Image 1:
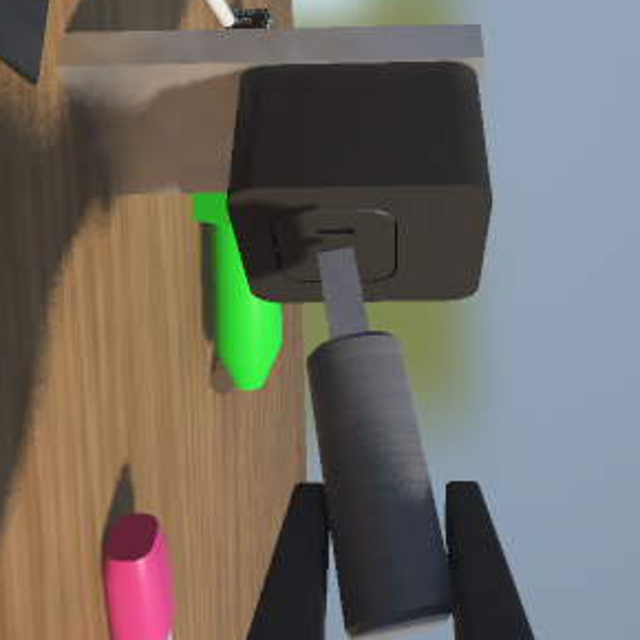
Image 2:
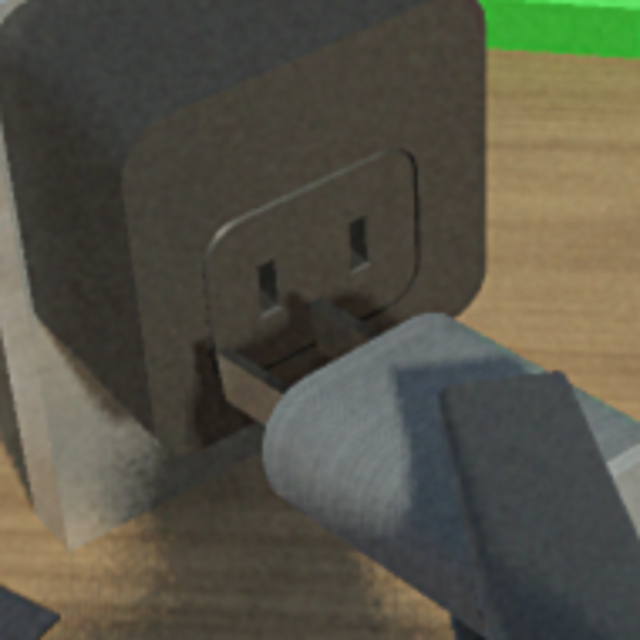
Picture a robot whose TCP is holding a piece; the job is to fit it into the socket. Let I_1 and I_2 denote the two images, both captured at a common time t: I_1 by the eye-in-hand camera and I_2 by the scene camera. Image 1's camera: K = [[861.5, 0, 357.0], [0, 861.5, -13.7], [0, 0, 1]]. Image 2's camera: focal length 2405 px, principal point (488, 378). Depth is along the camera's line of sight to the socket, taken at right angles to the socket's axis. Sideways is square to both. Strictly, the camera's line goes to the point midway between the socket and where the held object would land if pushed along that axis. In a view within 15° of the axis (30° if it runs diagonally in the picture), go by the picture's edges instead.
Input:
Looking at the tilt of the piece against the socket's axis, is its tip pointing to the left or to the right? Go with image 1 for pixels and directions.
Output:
left

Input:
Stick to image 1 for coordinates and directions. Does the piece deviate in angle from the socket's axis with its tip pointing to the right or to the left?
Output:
left

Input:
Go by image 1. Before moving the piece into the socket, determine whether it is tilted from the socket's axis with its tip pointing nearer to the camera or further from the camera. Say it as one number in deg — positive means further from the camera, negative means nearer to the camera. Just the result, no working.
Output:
-2.3

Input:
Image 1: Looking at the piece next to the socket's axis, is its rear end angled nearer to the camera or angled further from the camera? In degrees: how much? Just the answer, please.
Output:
further, 2.3 degrees

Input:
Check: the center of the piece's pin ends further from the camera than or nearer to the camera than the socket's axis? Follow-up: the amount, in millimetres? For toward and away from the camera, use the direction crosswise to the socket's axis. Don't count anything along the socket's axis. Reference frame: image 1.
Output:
nearer, 12 mm

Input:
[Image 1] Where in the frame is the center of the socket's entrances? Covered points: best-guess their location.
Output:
(335, 248)

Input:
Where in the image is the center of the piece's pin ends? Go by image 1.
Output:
(336, 264)

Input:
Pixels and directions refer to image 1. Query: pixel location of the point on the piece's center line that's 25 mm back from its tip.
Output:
(363, 412)

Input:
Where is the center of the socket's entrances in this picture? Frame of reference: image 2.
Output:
(315, 265)

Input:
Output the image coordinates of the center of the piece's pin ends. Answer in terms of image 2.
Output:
(271, 346)

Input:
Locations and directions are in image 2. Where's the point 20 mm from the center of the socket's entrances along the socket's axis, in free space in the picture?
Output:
(419, 357)

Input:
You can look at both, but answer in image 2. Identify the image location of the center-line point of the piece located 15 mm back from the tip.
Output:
(353, 397)

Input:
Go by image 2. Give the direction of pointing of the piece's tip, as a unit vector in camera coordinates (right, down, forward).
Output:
[-0.64, -0.37, 0.67]

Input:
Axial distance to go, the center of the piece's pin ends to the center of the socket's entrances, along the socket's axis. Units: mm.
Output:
9 mm

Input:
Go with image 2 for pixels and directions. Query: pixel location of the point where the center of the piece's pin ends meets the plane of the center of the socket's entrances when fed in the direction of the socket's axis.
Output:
(225, 303)

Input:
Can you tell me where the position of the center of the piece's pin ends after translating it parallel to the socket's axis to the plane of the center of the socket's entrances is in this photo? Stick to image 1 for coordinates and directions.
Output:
(337, 217)

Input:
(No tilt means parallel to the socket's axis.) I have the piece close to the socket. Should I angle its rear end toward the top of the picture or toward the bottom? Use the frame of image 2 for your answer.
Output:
Bottom

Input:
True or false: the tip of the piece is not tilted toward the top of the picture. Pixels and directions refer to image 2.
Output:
True
